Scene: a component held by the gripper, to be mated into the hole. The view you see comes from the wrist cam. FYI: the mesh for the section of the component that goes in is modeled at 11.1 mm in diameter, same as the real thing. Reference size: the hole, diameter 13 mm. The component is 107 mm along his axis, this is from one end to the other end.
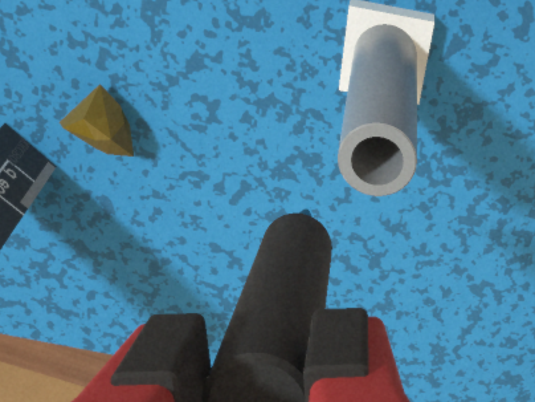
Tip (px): [305, 213]
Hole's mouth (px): [377, 161]
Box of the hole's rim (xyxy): [351, 136, 403, 185]
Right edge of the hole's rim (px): [403, 165]
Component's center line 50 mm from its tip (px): [290, 275]
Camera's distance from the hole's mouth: 21.3 cm
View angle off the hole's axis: 27 degrees
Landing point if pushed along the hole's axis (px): [308, 202]
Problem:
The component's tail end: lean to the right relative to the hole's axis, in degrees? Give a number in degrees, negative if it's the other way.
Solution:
0
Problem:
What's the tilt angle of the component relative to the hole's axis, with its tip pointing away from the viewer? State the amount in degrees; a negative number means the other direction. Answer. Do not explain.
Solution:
17
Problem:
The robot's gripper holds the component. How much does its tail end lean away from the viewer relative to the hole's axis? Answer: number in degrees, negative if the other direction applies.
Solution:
-17
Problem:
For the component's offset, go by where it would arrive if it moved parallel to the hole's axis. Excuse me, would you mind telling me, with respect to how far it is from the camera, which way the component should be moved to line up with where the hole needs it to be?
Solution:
Nearer the camera
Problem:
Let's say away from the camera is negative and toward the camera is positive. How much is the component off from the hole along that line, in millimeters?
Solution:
-14.4 mm
